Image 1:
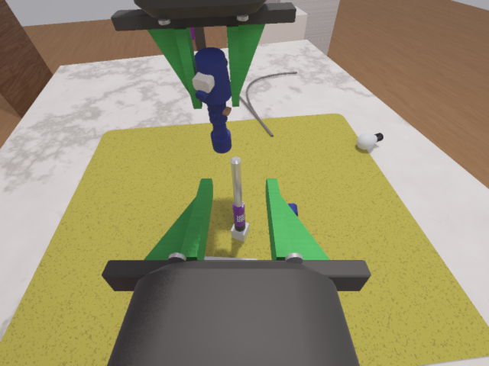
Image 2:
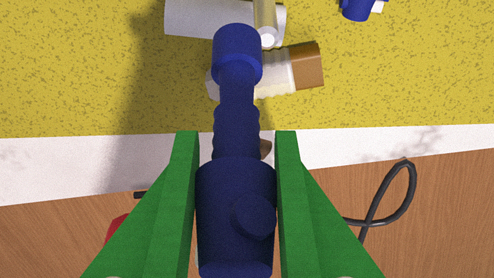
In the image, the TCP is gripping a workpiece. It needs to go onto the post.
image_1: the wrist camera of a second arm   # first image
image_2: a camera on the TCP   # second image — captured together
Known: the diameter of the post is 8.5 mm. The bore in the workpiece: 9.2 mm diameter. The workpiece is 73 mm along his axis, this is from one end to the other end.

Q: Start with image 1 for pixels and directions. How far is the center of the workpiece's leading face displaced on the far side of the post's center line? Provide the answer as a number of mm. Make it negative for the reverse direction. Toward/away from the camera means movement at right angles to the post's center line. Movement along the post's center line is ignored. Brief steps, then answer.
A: Image 1: leading end at [222, 146], post at [235, 158]
Image 2: leading end at [237, 41], post at [266, 40]
Let g be the gap along the axis, d the offset away from image 1's camera, and s the offset to the right in image 1
s ≈ -9.5 mm
In image 1 it looks 10.6 mm out along the axis: 0.73 g + 0.68 d + 0.02 s = 10.6
In image 2 it looks -0.4 mm out along the axis: 0.47 g - 0.88 d + 0.05 s = -0.4
Solving: g = 9.9 mm, d = 5.2 mm
So: 5.2
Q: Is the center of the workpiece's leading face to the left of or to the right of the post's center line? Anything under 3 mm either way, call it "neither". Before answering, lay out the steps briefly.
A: Leading end at [222, 146], post at [235, 158]
Gap along the axis ≈ 10.0 mm
Pushed straight on, it lands at [223, 155]
Its miss has a component of 11.7 px left
Scale that way ≈ 1.23 px/mm
Offset = 11.7 / 1.23 = 9.5 mm
So: left
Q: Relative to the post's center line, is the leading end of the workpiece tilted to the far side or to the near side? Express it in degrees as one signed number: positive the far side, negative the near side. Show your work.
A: Leading end at [222, 146]
50 mm back along its center line: [215, 93]
If it were straight, that would be at [214, 83]
The difference has a component of 8.3 px to the near side
At about 0.78 px/mm, that's 8.3 / 0.78 = 10.6 mm
Its rear end leans asin(10.6 / 50) = 12° that way, so its leading end points to the far side
So: 12
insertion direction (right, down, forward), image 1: [0.02, 0.66, 0.75]
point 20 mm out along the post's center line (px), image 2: [269, 72]
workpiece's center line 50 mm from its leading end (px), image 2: [236, 179]
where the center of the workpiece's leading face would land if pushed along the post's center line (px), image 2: [237, 27]
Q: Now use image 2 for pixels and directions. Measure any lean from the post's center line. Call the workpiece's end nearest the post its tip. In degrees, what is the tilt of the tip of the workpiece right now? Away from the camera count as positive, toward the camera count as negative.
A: -12°
